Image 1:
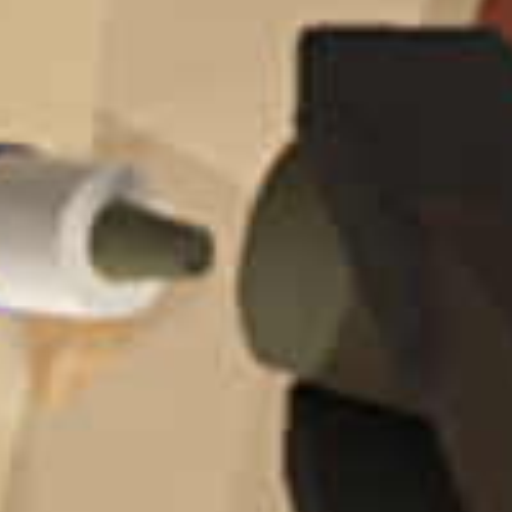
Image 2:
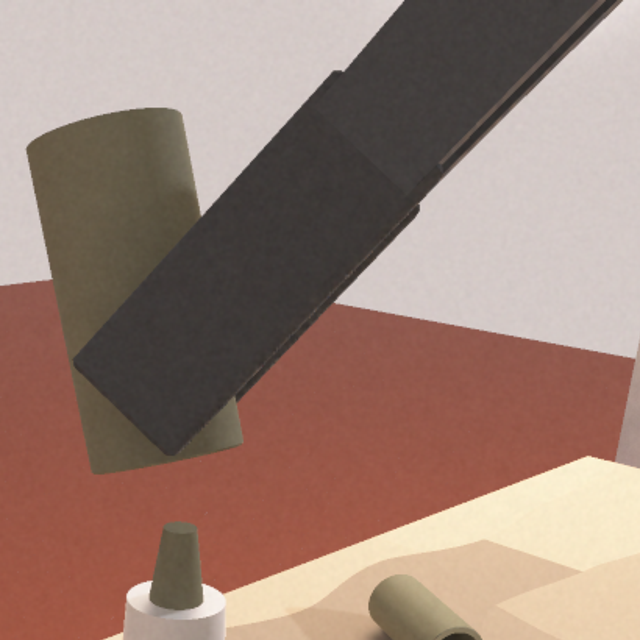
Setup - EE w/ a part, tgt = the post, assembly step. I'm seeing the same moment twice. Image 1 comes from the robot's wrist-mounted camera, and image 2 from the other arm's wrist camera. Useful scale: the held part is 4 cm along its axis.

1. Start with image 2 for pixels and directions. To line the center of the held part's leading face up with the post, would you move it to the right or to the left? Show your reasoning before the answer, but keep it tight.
Leading end at [167, 459], post at [180, 527]
Gap along the axis ≈ 9.2 mm
Pushed straight on, it lands at [163, 528]
Its miss has a component of 16.4 px to the left
Scale that way ≈ 7.87 px/mm
Offset = 16.4 / 7.87 = 2.1 mm
Answer: Right

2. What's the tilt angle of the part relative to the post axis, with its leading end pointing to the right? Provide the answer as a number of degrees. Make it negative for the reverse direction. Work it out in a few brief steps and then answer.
Leading end at [167, 459]
30 mm back along its center line: [120, 216]
If it were straight, that would be at [180, 209]
The difference has a component of 62.1 px to the left
At about 8.46 px/mm, that's 62.1 / 8.46 = 7.3 mm
Its tail end leans asin(7.3 / 30) = 14° that way, so its leading end points to the right
Answer: 14

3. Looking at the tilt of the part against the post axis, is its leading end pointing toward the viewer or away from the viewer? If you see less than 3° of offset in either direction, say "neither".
Toward

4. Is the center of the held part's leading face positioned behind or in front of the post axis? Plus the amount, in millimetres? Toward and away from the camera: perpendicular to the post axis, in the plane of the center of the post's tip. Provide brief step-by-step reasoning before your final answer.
Image 2: leading end at [167, 459], post at [180, 527]
Image 1: leading end at [294, 246], post at [197, 252]
Let g be the gap along the axis, d the offset away from image 2's camera, and s the offset to the right in image 2
s ≈ -2.1 mm
In image 2 it looks 8.4 mm out along the axis: 0.94 g + 0.35 d = 8.4
In image 1 it looks -1.5 mm across the axis (down is positive): 0.9 d + 0.44 s = -1.5
Solving: g = 9.2 mm, d = -0.6 mm
Answer: In front, 0.6 mm
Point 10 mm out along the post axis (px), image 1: [285, 265]
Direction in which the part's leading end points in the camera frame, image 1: [-0.80, -0.12, 0.58]
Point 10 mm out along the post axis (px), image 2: [184, 452]
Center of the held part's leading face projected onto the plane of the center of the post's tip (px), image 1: [213, 236]
